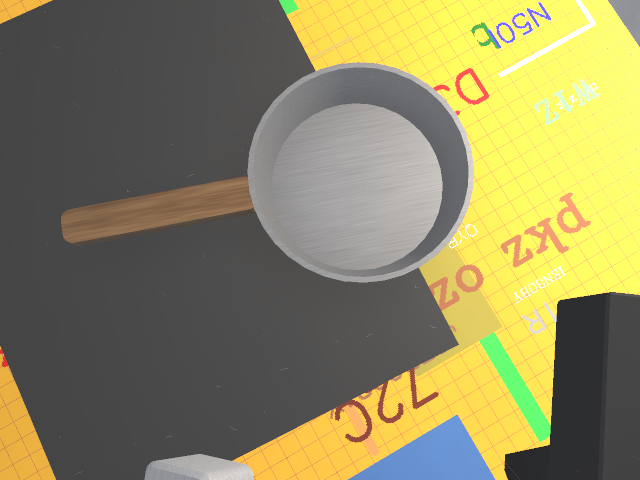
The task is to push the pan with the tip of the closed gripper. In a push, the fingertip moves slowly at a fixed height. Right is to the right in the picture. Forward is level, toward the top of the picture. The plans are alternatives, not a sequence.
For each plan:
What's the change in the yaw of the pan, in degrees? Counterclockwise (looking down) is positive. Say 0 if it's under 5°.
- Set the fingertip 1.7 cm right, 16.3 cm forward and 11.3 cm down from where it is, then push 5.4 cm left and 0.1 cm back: 0
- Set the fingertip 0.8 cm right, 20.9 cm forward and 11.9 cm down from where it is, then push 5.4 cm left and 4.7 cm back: -15
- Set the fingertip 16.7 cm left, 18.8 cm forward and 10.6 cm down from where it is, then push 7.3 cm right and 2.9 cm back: 10
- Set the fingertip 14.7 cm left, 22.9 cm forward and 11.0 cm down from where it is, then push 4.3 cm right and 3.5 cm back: 0
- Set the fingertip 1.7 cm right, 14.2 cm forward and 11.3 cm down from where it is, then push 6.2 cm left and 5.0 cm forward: 30
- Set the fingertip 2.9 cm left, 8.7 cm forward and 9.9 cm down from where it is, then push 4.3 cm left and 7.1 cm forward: 0
